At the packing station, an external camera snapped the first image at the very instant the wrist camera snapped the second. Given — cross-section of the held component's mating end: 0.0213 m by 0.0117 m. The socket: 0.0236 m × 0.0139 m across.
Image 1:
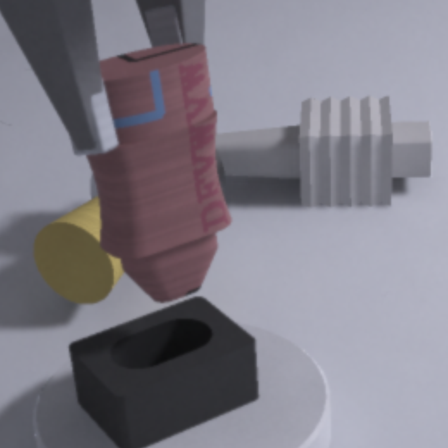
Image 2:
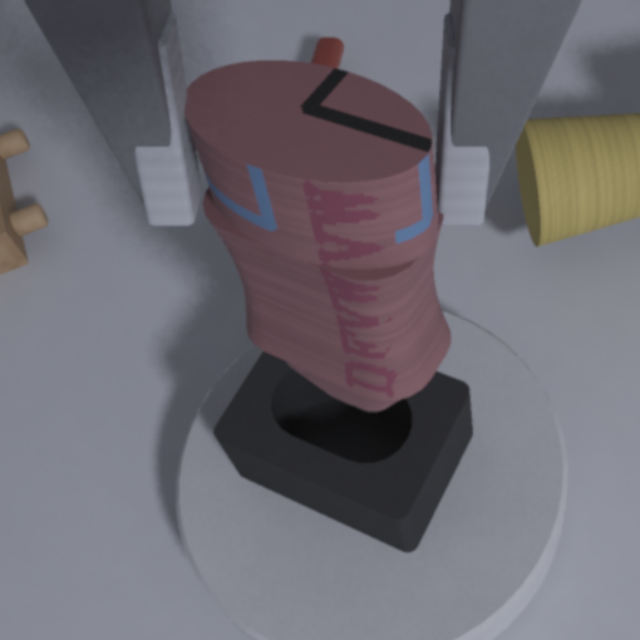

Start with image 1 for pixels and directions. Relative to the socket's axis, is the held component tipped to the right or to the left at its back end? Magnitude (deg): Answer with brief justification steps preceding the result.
Tip at [176, 292]
30 mm back along its center line: [154, 159]
If it were straight, that would be at [162, 162]
The difference has a component of 8.2 px to the left
At about 5.02 px/mm, that's 8.2 / 5.02 = 1.6 mm
Its back end leans asin(1.6 / 30) = 3° that way, so its tip points to the right
=> left, 3°
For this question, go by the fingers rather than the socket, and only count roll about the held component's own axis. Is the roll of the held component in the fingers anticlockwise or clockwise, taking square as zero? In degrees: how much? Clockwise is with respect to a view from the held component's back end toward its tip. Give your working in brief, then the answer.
Across its tip, its midline runs from [153, 300] to [198, 284]
Square in the fingers, that would run from [162, 304] to [189, 281]
So it's rolled about 31° clockwise
=> clockwise, 31°
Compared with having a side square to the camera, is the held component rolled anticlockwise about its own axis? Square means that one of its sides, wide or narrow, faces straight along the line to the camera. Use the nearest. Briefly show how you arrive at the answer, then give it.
Across its tip, its midline runs from [153, 300] to [198, 284]
Square to the camera, that would run from [151, 296] to [201, 288]
So it's rolled about 23° anticlockwise
=> yes
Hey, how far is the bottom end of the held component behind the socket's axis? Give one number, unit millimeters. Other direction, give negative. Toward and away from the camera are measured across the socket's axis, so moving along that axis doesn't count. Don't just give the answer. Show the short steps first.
Image 1: tip at [176, 292], socket at [161, 342]
Image 2: tip at [358, 388], socket at [340, 410]
Let g be the gap along the axis, d the offset away from image 1's camera, and s the offset to the right in image 1
s ≈ 4.4 mm
In image 1 it looks 10.4 mm out along the axis: 0.84 g + 0.54 d - 0.01 s = 10.4
In image 2 it looks 3.5 mm across the axis (right is positive): 0.95 d + 0.31 s = 3.5
Solving: g = 11.0 mm, d = 2.2 mm
=> 2.2
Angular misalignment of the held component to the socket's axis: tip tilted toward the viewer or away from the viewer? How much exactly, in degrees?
toward, 4°
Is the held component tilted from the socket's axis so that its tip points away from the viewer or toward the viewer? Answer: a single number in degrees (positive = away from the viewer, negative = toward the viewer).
-4
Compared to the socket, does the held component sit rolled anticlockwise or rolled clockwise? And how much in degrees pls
clockwise, 2°
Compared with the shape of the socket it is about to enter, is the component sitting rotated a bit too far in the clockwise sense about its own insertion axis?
Yes
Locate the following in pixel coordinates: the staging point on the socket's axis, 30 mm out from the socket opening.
[147, 219]
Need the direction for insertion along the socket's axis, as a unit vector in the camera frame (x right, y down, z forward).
[0.06, 0.82, 0.56]
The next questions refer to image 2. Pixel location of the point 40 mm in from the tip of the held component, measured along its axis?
[316, 187]
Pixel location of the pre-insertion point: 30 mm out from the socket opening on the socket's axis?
[303, 305]
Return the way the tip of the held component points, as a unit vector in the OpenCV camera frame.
[0.11, 0.60, 0.80]
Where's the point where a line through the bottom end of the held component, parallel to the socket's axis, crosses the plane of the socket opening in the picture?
[368, 421]
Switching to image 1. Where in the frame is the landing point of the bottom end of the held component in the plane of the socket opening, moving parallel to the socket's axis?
[180, 335]
